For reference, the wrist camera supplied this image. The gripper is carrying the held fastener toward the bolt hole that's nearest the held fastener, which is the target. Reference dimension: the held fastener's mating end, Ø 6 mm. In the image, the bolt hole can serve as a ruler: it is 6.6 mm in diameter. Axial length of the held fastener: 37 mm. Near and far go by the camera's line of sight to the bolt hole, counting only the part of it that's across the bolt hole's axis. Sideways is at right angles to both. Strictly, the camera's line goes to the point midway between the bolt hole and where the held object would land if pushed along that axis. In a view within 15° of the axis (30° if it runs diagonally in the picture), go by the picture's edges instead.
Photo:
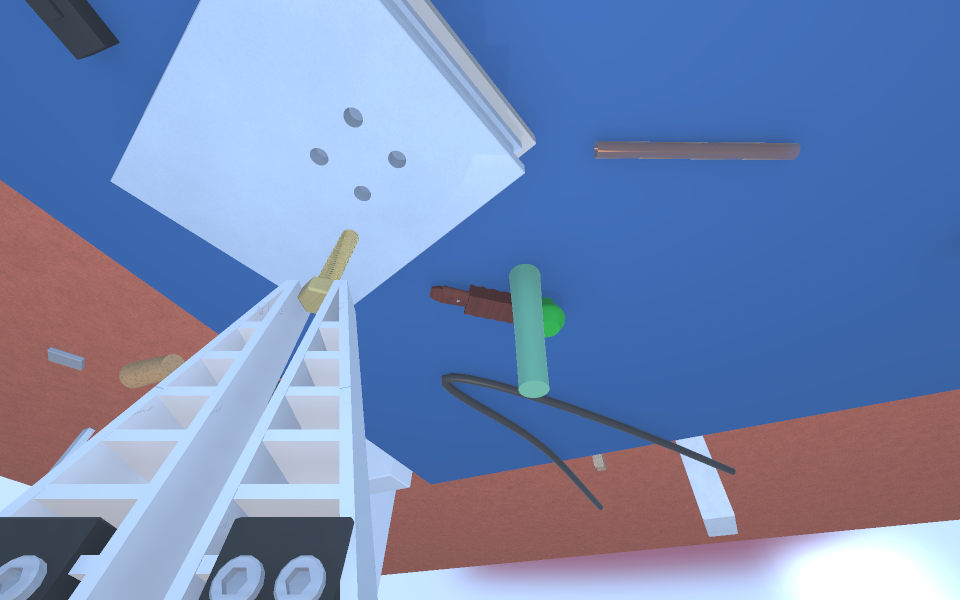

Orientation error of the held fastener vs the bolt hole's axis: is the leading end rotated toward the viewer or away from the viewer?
away
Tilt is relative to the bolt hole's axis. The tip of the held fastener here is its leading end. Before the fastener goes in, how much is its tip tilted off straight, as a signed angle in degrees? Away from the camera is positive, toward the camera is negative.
+4.7°
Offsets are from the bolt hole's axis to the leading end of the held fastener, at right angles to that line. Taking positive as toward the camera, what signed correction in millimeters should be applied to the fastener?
+2 mm
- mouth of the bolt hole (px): (362, 193)
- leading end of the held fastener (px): (350, 236)
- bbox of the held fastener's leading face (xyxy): [342, 228, 358, 243]
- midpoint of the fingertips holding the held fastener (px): (322, 296)
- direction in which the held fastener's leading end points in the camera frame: [0.00, -0.63, 0.78]
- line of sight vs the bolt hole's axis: 33.2°
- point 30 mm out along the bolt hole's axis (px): (340, 237)
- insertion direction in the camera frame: [0.03, -0.69, 0.72]
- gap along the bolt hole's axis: 25 mm
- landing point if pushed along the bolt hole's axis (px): (367, 200)
